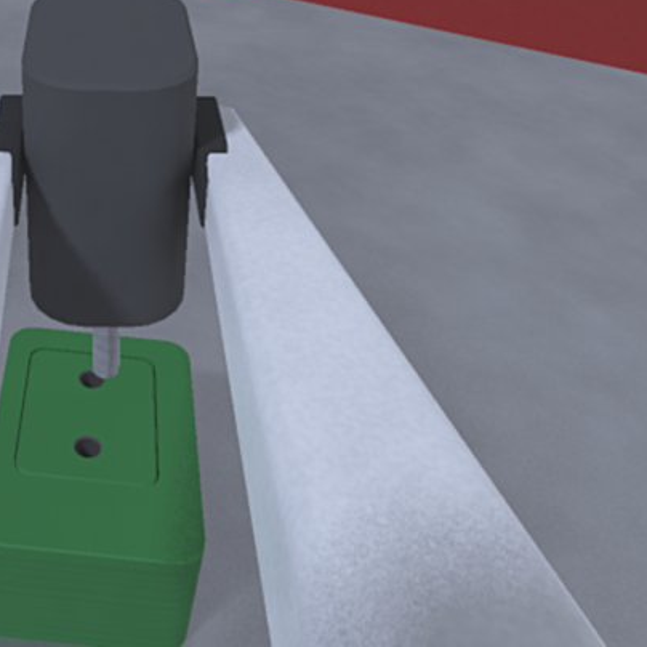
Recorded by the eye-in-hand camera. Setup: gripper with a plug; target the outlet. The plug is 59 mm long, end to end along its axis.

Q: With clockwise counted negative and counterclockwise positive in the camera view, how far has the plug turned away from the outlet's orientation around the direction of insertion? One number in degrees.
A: +2.1°
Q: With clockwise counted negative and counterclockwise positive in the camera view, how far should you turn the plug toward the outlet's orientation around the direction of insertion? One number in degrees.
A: -2.1°
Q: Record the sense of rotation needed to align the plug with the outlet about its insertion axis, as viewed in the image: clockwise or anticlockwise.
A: clockwise
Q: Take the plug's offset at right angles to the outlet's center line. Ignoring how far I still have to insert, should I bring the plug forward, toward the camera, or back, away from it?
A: I should bring it back.
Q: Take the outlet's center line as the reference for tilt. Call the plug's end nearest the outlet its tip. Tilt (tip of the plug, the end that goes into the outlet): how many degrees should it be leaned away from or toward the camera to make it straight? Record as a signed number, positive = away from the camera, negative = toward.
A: -3.0°
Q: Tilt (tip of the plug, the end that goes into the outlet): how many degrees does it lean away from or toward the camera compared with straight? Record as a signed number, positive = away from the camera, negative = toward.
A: 3.0°
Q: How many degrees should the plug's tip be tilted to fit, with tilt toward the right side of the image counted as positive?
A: -4.8°
